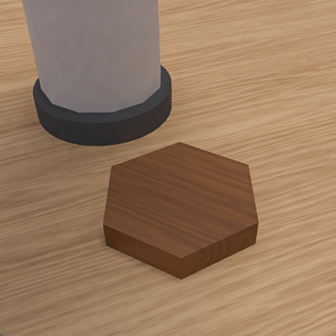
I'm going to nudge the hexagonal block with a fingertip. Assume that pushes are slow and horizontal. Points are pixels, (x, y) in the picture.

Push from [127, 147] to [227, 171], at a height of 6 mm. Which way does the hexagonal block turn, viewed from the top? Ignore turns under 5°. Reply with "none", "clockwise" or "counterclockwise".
clockwise

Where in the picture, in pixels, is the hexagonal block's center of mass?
[180, 203]

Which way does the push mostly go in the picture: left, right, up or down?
right
